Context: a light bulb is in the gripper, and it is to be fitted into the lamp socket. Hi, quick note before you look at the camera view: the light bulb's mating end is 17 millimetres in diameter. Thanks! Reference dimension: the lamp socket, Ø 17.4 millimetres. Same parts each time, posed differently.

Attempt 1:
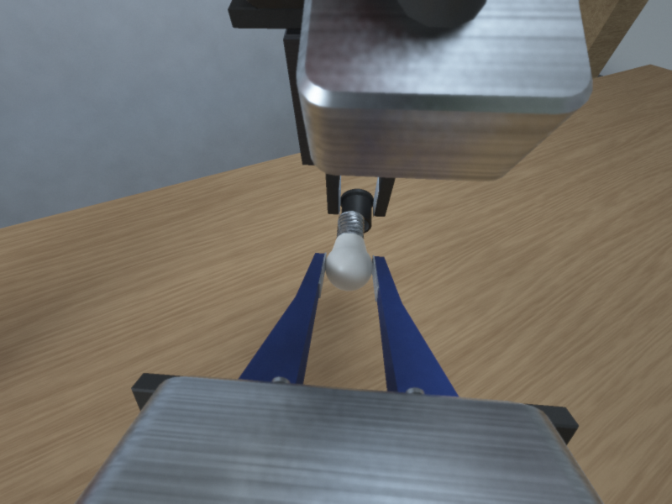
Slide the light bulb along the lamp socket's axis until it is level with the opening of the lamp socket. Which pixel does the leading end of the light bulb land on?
(351, 215)

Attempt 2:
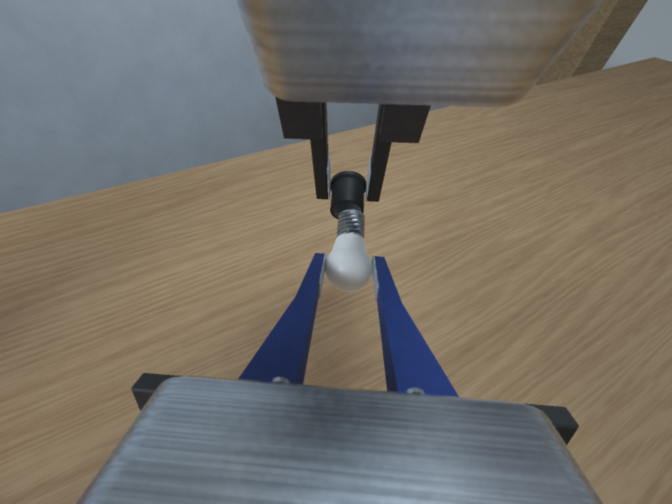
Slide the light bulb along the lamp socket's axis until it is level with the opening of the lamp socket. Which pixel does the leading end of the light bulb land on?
(351, 214)

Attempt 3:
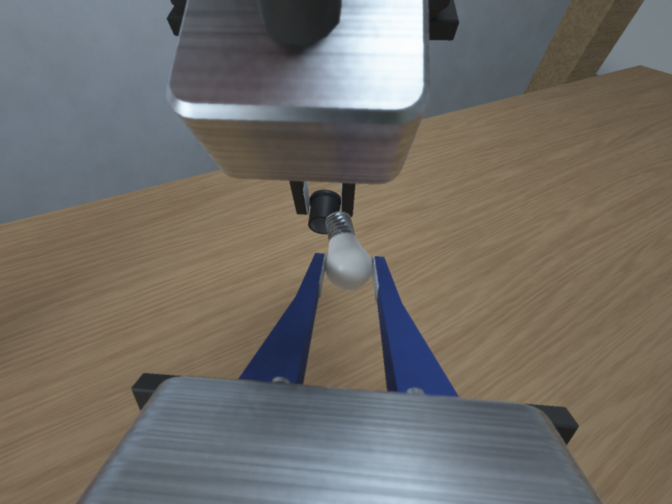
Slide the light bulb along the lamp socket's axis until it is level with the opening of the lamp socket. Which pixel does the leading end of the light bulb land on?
(338, 213)

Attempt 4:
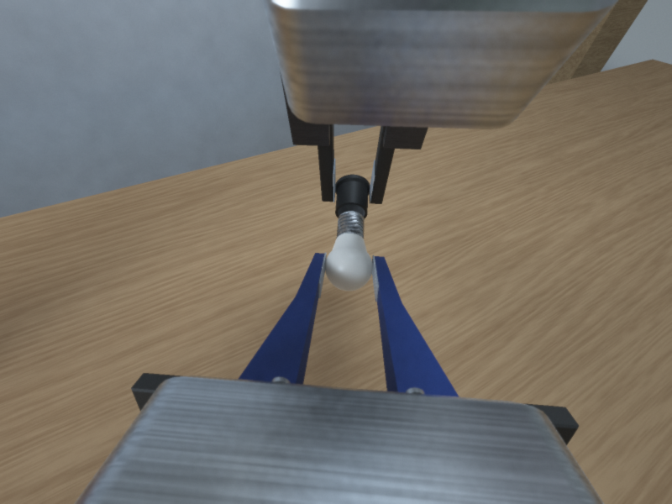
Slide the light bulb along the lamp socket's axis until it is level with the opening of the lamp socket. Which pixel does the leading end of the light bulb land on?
(351, 213)

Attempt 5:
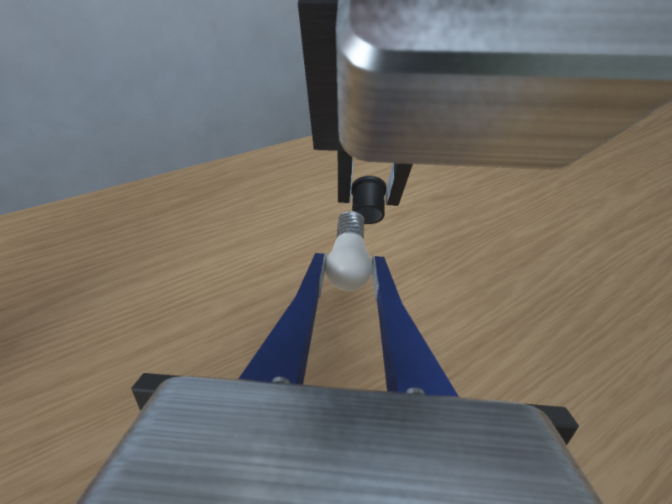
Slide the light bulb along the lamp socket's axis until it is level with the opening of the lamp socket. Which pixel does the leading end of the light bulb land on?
(351, 214)

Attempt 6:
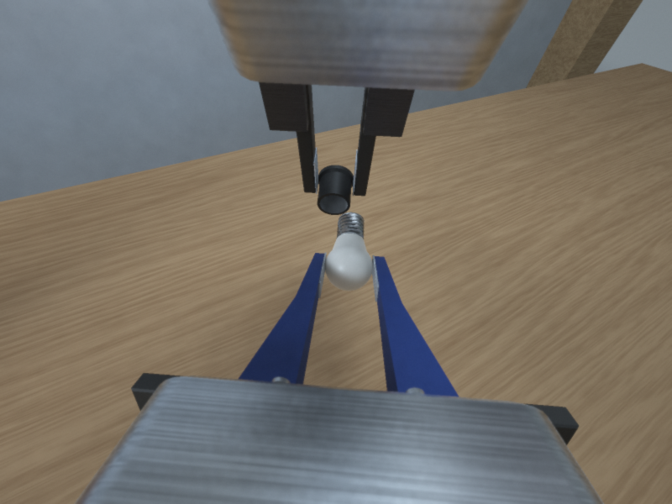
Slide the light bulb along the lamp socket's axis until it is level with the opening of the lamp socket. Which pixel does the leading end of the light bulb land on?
(351, 213)

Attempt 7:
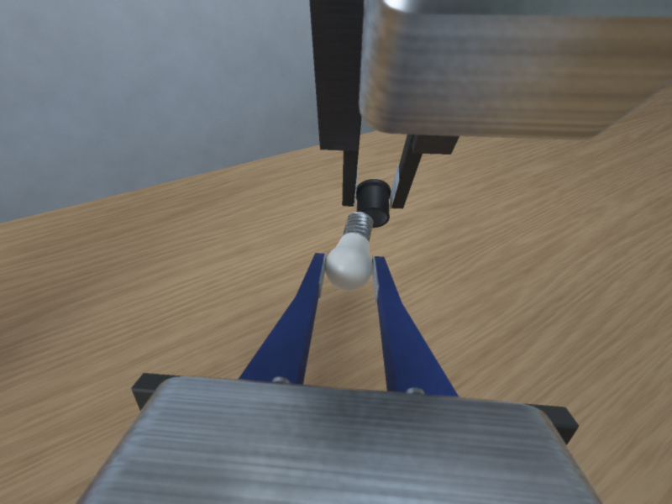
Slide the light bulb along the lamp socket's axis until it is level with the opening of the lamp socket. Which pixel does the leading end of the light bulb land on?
(360, 218)

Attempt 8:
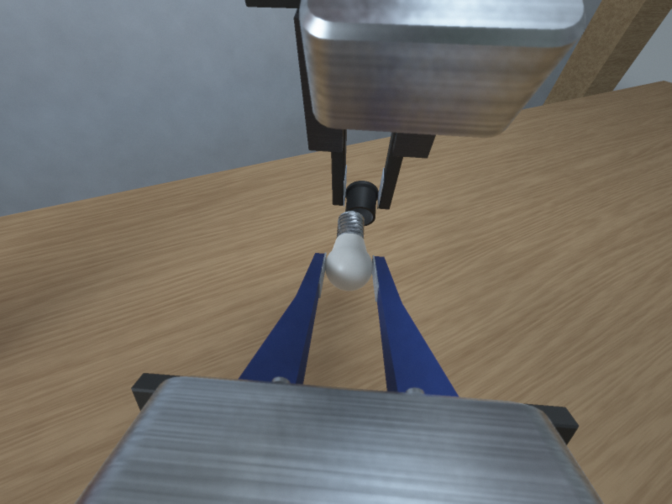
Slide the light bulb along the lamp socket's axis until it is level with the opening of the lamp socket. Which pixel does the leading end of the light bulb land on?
(352, 207)
